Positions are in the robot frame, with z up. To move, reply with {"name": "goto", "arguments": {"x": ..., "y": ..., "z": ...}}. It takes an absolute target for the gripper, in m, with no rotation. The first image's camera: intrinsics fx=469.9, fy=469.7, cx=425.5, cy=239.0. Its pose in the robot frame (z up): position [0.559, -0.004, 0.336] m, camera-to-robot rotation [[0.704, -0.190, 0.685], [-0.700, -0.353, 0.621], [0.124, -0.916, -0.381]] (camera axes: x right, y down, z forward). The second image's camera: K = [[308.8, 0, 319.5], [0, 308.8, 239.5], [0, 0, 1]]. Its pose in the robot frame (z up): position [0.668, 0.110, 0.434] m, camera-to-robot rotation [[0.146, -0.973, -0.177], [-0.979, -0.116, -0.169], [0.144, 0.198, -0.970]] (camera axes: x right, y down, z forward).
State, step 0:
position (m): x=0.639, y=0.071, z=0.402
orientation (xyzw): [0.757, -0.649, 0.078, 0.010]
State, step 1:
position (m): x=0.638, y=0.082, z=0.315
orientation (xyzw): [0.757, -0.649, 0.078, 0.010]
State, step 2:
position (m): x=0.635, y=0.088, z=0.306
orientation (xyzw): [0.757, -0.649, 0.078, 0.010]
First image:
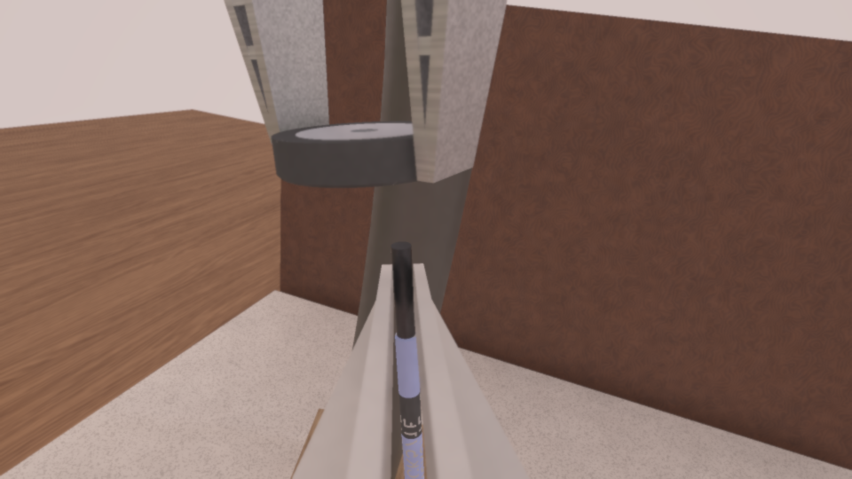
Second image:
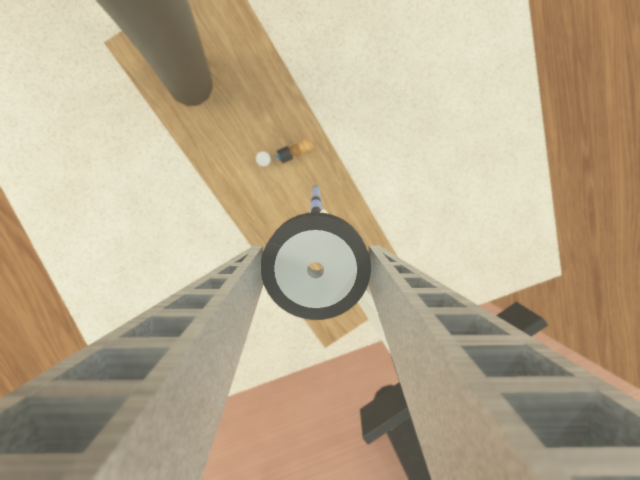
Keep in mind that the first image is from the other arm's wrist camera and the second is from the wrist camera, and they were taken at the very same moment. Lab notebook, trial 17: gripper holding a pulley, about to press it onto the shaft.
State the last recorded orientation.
[0.757, -0.649, 0.078, 0.010]

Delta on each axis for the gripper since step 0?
x=-0.004, y=0.017, z=-0.096

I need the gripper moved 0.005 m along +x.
{"name": "goto", "arguments": {"x": 0.640, "y": 0.088, "z": 0.306}}
